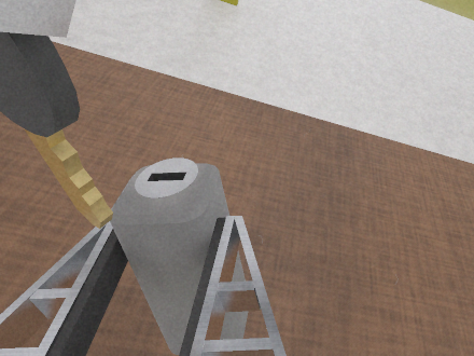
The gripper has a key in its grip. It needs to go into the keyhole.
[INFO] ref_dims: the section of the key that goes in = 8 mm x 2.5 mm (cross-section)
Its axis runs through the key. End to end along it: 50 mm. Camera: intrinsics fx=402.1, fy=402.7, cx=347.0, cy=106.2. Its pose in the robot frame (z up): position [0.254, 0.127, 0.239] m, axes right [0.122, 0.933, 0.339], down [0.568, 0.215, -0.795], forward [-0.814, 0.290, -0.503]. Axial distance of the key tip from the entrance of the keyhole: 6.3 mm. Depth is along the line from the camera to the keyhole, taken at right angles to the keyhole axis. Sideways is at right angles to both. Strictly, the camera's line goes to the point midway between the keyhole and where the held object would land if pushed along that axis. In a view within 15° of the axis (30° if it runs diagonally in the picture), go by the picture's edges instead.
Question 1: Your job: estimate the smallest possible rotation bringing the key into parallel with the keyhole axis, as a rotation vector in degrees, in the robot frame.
[-4, -2, -1]
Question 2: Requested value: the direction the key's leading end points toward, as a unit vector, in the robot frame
[0.02, 0.41, -0.91]
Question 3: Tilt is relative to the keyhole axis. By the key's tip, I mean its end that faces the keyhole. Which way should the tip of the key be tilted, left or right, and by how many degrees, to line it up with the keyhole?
Left, 4 degrees
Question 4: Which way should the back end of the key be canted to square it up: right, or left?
It should be canted right.
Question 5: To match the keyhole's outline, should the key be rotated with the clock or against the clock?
against
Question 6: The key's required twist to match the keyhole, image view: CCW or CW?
CCW
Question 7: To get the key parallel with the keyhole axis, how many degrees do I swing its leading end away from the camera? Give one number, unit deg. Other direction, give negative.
0
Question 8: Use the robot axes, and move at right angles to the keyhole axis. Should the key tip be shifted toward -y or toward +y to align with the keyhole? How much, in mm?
+y, 5.5 mm
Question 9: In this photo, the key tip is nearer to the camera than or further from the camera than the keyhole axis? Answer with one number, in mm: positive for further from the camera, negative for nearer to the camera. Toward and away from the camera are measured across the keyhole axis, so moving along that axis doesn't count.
-14.0
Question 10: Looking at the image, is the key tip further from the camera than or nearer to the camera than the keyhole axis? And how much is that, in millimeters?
Nearer, 14.0 mm
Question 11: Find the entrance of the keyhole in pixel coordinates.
[167, 176]
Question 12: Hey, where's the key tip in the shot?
[102, 221]
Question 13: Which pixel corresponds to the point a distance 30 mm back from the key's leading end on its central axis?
[15, 83]
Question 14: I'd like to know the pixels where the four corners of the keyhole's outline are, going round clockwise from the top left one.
[151, 173], [186, 172], [183, 180], [147, 181]
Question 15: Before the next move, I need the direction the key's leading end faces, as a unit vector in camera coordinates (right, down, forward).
[0.08, 0.83, 0.56]
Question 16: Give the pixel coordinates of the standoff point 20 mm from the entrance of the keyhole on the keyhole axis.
[143, 104]
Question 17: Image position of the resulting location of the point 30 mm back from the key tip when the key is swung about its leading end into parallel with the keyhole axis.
[33, 78]
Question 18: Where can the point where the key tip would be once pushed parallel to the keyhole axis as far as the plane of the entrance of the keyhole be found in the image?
[113, 244]
